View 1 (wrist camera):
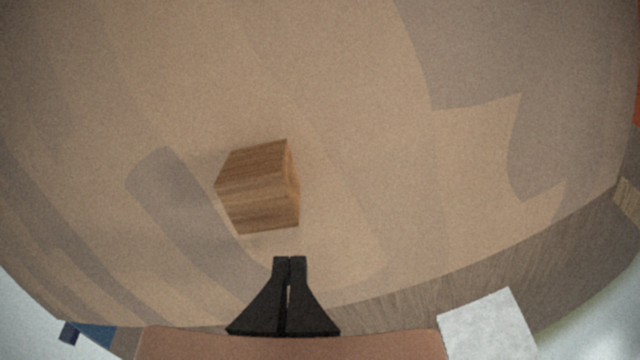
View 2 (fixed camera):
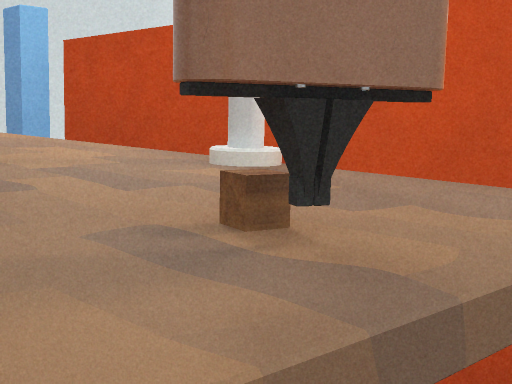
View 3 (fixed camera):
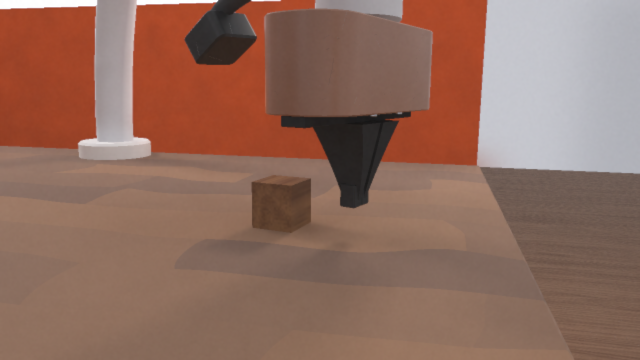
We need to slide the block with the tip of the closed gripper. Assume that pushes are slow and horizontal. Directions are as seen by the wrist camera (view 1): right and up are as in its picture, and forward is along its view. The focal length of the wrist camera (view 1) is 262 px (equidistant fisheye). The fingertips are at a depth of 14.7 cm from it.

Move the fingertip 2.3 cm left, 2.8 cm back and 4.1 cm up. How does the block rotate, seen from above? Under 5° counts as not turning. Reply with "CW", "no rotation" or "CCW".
CW

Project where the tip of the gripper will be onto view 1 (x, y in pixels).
[234, 194]
